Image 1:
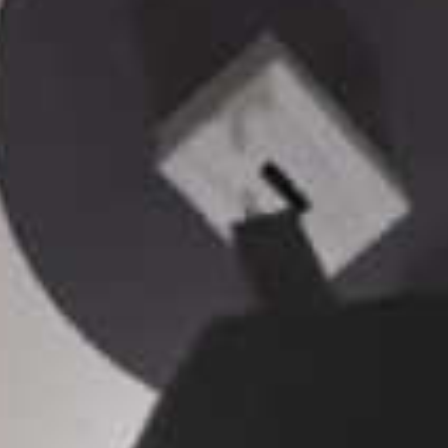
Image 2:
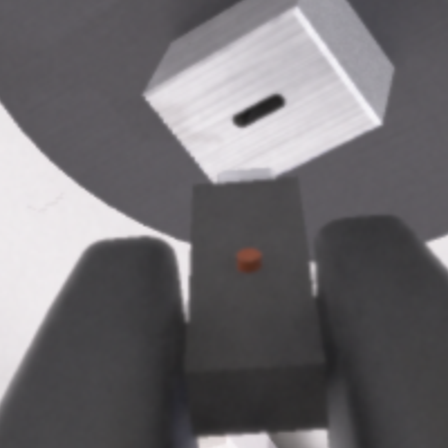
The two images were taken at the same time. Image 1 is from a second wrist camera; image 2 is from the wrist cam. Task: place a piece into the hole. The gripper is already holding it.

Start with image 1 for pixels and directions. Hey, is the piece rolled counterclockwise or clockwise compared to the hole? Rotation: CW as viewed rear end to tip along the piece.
Clockwise

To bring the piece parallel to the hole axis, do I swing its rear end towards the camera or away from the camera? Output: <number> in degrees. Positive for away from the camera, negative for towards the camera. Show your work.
Tip at (250, 215)
10 mm back along its center line: (279, 285)
If it were straight, that would be at (257, 262)
The difference has a component of 29.0 px away from the camera
At about 12.39 px/mm, that's 29.0 / 12.39 = 2.3 mm
Its rear end leans asin(2.3 / 10) = 13° that way, so its tip points towards the camera
Answer: -13

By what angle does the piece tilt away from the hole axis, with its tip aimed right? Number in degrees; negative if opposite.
-8

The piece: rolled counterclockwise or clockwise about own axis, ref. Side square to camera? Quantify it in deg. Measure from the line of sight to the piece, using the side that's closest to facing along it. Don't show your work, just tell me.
10° clockwise

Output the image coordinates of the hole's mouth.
(285, 188)

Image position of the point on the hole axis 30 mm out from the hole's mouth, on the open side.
(319, 341)

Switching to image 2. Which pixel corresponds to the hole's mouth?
(258, 111)

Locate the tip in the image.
(245, 173)

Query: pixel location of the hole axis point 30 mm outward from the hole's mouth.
(178, 317)

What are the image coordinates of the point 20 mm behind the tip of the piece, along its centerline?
(251, 286)

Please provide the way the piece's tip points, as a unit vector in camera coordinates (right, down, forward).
[0.03, -0.40, 0.92]

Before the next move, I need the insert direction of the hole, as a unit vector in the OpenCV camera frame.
[0.25, -0.52, 0.82]

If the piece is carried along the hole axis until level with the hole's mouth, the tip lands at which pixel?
(258, 140)

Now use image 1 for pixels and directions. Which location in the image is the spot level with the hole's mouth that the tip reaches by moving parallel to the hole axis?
(247, 192)
